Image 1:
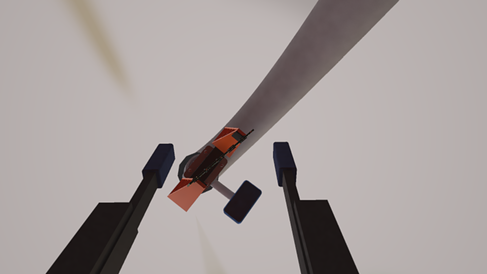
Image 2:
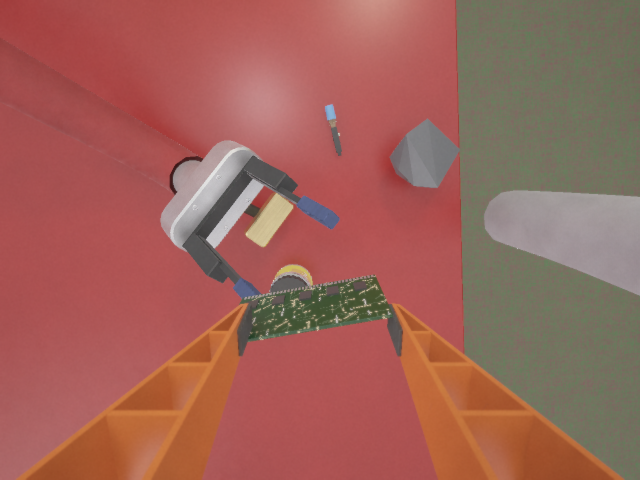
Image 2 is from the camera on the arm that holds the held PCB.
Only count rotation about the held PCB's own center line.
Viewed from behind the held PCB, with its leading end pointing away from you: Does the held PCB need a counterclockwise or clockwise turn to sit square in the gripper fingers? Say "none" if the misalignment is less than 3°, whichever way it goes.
clockwise

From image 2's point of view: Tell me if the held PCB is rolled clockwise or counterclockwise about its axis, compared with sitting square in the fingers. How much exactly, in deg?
11° counterclockwise

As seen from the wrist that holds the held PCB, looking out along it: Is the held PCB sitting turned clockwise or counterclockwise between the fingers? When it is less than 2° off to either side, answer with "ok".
counterclockwise

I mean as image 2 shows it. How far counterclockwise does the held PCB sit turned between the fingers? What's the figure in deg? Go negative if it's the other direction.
11

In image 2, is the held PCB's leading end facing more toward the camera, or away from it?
away
